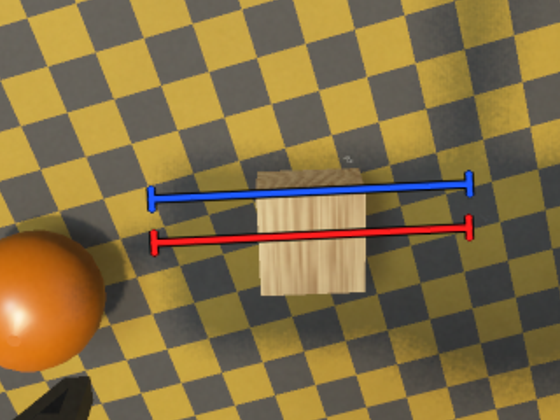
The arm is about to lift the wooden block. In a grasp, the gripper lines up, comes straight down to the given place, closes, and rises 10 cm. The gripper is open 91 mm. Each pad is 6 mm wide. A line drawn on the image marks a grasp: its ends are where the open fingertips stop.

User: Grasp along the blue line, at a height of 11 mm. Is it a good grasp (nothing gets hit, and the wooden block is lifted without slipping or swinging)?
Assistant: Yes
